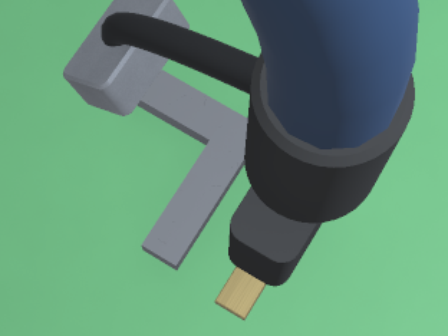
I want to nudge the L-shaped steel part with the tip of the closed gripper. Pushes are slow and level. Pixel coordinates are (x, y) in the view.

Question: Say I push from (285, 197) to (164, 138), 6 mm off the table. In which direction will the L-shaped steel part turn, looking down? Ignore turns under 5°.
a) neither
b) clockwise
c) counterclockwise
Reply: a
